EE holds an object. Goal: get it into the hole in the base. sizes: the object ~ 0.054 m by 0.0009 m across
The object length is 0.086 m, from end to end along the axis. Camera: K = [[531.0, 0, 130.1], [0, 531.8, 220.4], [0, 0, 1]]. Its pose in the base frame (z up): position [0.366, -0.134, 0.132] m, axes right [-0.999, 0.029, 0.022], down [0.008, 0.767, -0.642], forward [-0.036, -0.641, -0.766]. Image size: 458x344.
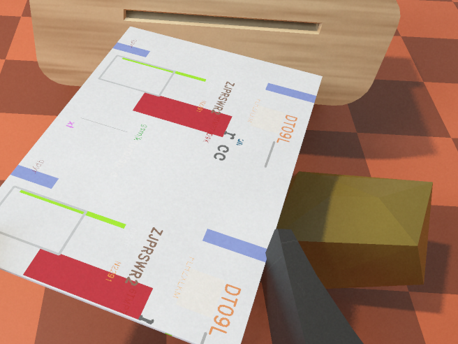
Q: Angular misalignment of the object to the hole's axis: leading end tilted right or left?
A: right
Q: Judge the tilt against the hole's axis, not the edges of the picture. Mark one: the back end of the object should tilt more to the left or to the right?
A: right
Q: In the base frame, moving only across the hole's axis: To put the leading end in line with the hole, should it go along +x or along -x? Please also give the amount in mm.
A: 0.1 mm +x
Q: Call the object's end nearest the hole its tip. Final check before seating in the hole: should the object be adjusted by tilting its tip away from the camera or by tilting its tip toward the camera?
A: It should be adjusted by tilting its tip 3.9° toward the camera.
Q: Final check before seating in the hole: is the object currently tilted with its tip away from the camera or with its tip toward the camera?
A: It is tilted with its tip 3.9° away from the camera.
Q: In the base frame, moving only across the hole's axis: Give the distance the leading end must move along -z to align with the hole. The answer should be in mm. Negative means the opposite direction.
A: -0.5
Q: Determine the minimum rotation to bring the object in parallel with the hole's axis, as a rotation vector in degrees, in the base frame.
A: [-1, 0, 17]
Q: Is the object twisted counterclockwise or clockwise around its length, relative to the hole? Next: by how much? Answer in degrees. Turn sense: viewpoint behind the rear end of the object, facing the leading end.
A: 1.2 degrees clockwise
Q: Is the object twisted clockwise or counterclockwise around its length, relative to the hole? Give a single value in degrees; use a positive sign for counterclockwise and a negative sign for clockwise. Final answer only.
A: -1.2
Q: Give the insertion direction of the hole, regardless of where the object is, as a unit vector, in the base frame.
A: [-0.12, -0.99, 0.00]
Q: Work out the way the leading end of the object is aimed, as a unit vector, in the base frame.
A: [-0.41, -0.91, -0.01]
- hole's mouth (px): (221, 21)
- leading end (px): (222, 51)
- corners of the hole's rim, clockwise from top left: (125, 11), (319, 24), (317, 32), (125, 18)
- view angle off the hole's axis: 29.4 degrees
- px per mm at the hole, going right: 3.5
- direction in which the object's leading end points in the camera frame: [0.38, -0.69, 0.61]
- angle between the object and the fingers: 22.4 degrees
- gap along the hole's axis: 14.6 mm
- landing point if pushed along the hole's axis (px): (221, 23)
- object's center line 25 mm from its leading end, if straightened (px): (224, 109)
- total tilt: 17.1 degrees
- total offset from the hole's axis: 0.5 mm
